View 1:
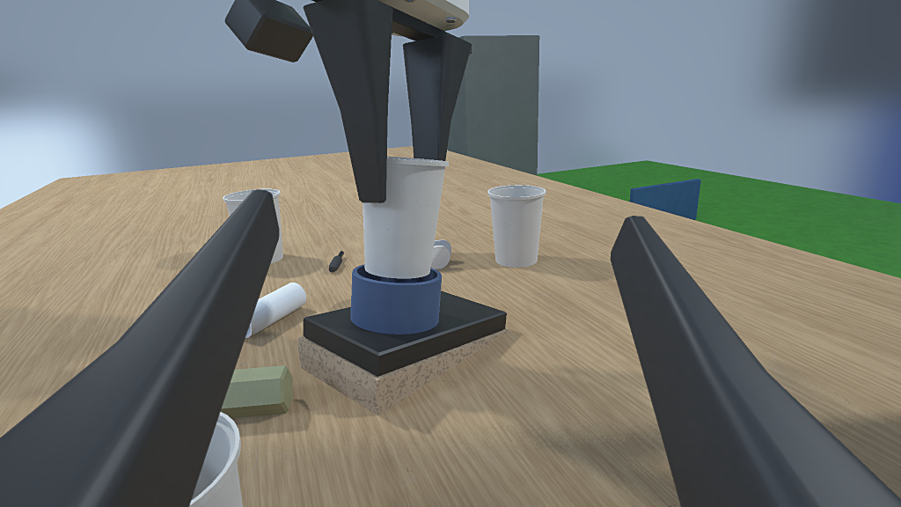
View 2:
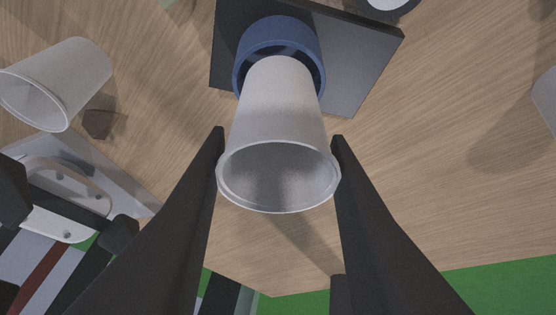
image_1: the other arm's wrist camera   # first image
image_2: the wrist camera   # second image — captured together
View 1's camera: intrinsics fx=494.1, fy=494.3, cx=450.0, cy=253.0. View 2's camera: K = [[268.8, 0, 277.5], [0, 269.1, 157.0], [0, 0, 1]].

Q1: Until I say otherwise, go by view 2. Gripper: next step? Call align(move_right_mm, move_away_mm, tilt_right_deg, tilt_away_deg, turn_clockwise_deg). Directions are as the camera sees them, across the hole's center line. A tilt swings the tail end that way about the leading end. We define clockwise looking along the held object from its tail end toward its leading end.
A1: align(0.0, 0.0, 0, 0, 0)
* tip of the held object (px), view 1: (397, 270)
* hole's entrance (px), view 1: (397, 272)
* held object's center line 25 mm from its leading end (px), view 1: (400, 222)
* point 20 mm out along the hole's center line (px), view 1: (399, 234)
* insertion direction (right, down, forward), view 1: [-0.08, 0.98, 0.20]
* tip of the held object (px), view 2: (278, 87)
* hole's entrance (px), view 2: (278, 85)
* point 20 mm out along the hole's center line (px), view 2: (278, 112)
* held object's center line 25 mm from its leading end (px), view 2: (278, 121)
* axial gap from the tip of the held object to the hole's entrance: 1.2 mm
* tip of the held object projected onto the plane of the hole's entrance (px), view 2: (278, 85)
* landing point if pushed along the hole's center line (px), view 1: (397, 272)
